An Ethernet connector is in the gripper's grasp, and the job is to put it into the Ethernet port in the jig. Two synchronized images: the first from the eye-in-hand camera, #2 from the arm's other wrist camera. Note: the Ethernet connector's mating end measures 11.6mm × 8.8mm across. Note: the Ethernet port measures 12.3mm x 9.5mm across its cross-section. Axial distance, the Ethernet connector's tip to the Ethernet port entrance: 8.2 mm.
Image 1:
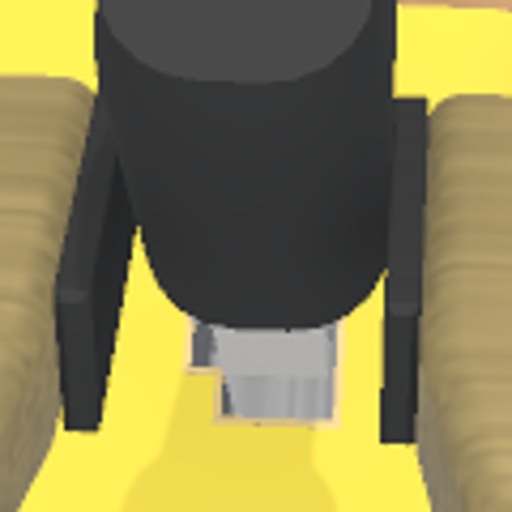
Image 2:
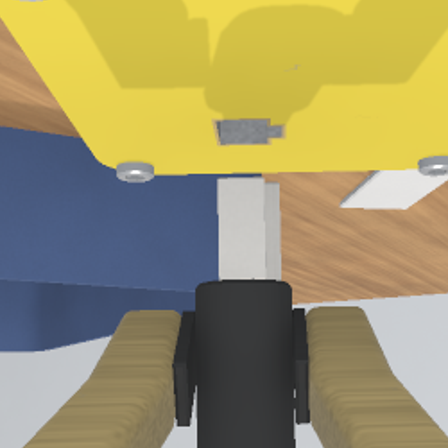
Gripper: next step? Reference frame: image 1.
It's lined up and straight, so push it straight in.
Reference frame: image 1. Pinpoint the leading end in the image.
(280, 289)
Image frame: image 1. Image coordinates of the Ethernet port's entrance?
(282, 328)
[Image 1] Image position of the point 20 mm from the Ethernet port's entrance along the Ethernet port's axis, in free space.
(269, 224)
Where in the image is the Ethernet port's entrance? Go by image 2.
(242, 132)
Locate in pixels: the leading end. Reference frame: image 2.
(242, 186)
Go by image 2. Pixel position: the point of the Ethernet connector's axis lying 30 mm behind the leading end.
(245, 388)
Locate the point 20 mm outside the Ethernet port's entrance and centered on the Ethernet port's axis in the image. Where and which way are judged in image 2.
(245, 264)
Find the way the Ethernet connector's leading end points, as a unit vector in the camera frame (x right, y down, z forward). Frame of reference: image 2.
[-0.02, -0.99, 0.11]
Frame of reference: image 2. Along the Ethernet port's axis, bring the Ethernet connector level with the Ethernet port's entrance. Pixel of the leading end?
(241, 132)
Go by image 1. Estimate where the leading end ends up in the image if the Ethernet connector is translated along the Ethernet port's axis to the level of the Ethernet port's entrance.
(285, 329)
